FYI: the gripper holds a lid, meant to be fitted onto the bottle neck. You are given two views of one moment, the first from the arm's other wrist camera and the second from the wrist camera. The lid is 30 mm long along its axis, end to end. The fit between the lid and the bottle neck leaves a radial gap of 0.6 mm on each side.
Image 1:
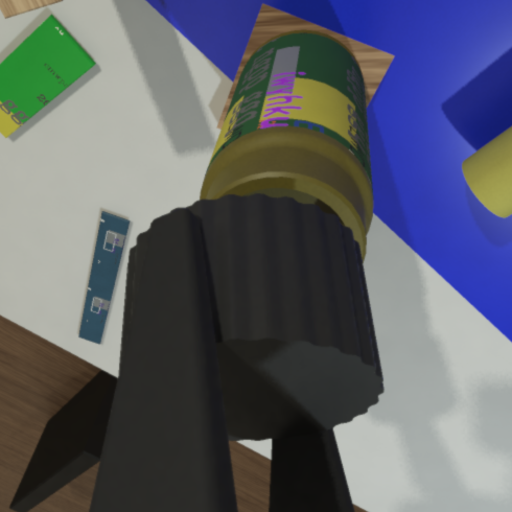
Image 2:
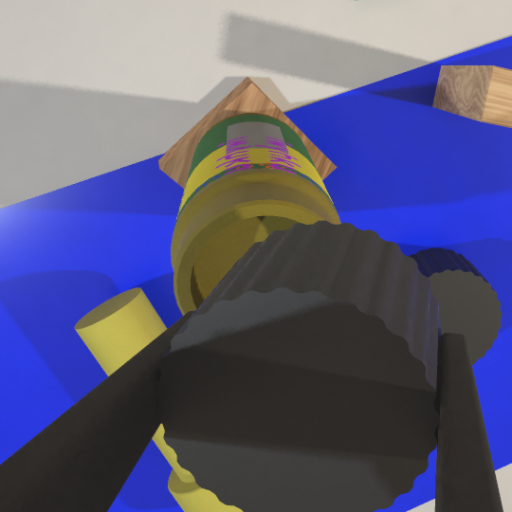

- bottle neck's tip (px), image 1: (278, 248)
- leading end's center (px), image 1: (242, 269)
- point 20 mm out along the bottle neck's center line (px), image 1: (272, 297)
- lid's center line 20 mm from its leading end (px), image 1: (246, 350)
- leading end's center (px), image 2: (330, 323)
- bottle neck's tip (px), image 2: (265, 280)
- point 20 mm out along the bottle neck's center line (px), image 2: (269, 320)
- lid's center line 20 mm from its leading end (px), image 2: (309, 379)
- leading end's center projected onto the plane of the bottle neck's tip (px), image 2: (315, 273)
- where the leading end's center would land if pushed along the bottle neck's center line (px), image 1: (255, 209)
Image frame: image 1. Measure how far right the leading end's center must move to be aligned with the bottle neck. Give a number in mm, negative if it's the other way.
8
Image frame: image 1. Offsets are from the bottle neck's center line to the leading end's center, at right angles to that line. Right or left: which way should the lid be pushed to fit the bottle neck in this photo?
It should be pushed to the right.
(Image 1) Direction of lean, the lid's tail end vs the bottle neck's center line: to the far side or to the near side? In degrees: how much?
far side, 18°
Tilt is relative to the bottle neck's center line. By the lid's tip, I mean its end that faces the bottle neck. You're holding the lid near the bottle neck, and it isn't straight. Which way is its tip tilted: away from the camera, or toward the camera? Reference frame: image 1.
toward
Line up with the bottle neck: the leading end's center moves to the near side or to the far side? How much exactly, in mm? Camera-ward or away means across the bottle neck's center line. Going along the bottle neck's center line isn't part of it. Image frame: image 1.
far side, 11 mm
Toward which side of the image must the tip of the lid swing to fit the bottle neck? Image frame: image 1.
Right
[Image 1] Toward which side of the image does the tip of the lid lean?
Left
